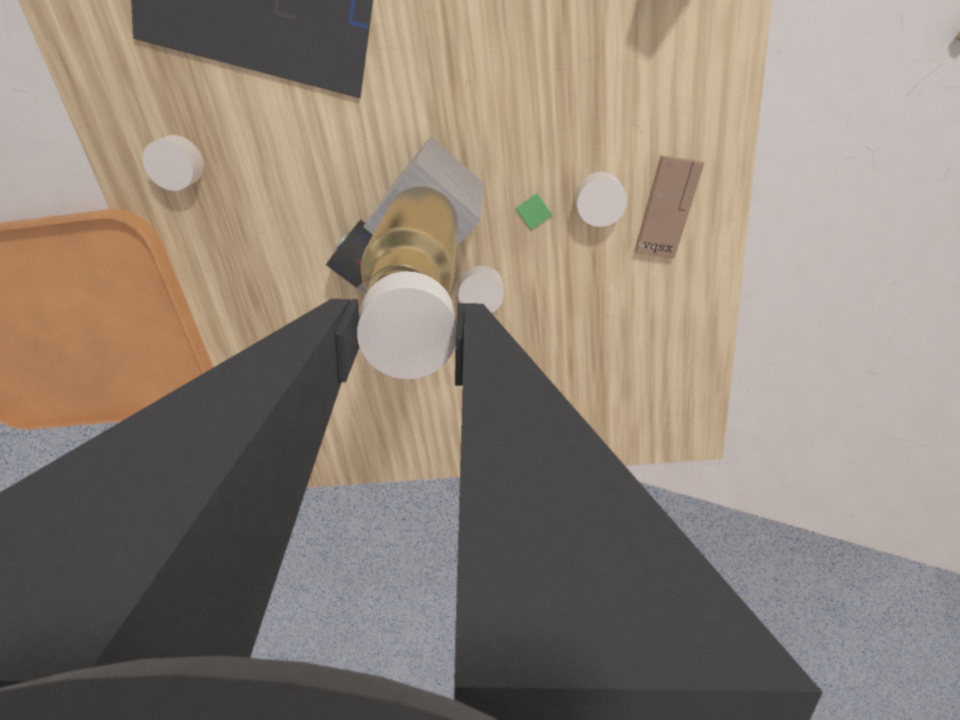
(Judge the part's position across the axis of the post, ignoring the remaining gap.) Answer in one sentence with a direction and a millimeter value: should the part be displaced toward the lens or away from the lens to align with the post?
It should be displaced 4.7 mm away from the lens.

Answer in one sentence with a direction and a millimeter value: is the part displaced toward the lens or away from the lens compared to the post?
It is displaced 4.7 mm toward the lens.

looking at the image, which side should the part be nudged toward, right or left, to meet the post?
left

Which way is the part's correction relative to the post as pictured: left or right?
Left

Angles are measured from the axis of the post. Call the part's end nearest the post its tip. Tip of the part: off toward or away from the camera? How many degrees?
Away, 2°

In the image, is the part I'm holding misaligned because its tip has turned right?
No
